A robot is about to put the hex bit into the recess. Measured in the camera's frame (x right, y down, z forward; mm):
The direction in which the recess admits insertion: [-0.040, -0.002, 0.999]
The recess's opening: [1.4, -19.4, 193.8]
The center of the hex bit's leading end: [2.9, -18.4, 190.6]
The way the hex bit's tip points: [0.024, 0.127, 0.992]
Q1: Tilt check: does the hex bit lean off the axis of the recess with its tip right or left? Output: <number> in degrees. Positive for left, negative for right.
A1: -4

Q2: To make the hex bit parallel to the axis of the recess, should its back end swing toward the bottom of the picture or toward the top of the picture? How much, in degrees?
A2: Down, 7 deg

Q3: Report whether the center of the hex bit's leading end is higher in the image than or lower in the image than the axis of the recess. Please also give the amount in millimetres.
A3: Lower, 1.1 mm

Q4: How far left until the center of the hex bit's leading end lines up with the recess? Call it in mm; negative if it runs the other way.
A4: 1.4
